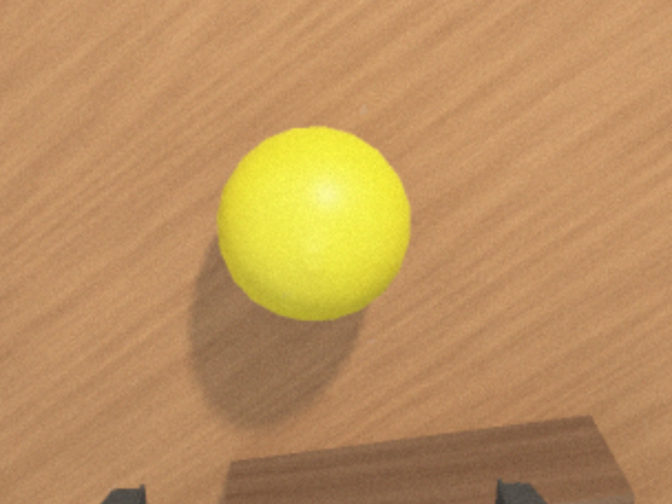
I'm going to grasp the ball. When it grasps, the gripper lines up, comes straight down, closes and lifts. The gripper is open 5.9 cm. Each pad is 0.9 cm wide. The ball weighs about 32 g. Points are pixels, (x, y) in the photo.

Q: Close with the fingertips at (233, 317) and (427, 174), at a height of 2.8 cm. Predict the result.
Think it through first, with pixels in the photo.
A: Way in: clear.
The fingers overlap it by 1.8 cm from their tips.
Width at the pads: 4.4 cm
Once gripped, the pads press on it about 10° from head-on.
Weight: about 32 g
Center of mass: (314, 224), 0.5 cm horizontally from the middle of where it's gripped
The pads can hold that.
Answer: It's held firmly, and lifts cleanly.
